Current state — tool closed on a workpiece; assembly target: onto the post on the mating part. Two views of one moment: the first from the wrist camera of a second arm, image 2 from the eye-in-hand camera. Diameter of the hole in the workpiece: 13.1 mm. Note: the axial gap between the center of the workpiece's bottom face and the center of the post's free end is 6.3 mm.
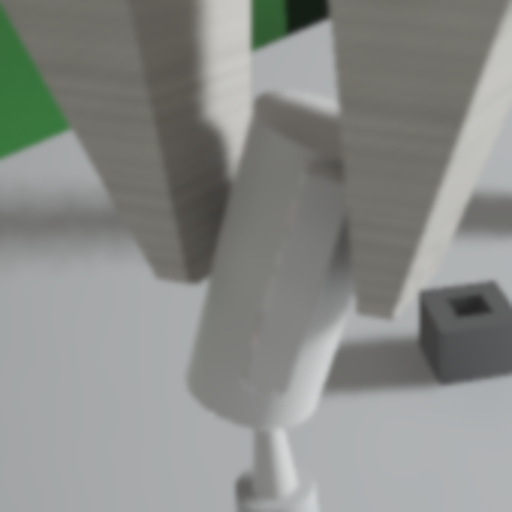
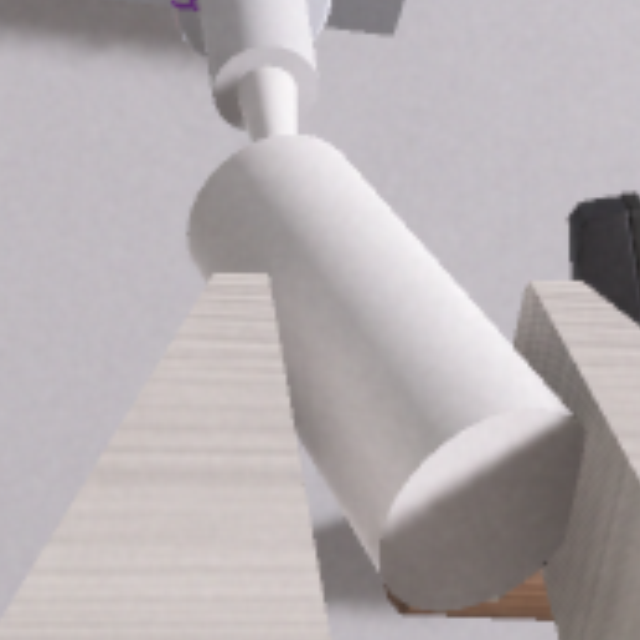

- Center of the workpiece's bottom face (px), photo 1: (251, 388)
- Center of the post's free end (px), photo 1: (267, 422)
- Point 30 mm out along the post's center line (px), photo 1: (243, 218)
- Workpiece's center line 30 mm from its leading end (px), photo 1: (313, 182)
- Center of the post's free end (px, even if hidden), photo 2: (276, 159)
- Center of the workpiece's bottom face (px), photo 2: (271, 213)
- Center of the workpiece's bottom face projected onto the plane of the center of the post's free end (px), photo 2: (265, 169)
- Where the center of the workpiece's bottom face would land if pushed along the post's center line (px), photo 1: (256, 426)
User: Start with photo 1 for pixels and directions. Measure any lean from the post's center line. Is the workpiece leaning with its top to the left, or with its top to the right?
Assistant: Top to the right
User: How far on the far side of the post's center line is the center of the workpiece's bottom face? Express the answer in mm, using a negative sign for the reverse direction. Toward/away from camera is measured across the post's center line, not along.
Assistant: -1
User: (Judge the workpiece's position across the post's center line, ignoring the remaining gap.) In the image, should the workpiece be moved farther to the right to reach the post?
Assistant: Yes
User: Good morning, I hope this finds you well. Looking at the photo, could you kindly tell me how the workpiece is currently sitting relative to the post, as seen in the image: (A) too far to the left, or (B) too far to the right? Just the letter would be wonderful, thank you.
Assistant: A
